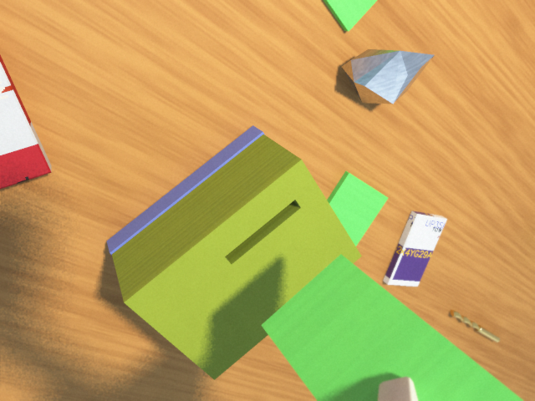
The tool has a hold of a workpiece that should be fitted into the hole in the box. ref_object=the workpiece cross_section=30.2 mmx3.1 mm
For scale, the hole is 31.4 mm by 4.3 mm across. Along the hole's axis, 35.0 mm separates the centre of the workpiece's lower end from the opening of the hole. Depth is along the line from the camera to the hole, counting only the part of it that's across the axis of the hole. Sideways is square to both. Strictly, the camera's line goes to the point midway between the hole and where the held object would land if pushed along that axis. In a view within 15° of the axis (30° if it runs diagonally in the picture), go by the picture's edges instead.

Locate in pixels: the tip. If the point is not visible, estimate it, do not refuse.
(303, 291)

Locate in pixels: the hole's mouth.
(263, 231)

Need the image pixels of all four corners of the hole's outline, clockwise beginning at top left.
(224, 256), (295, 199), (300, 207), (231, 264)

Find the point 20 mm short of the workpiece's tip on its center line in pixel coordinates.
(344, 333)

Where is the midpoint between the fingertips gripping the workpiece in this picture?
(400, 387)

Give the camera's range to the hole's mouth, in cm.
16.3 cm

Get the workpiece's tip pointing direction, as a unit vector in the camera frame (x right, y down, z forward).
[-0.44, -0.37, 0.82]

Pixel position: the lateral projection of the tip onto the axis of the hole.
(311, 285)
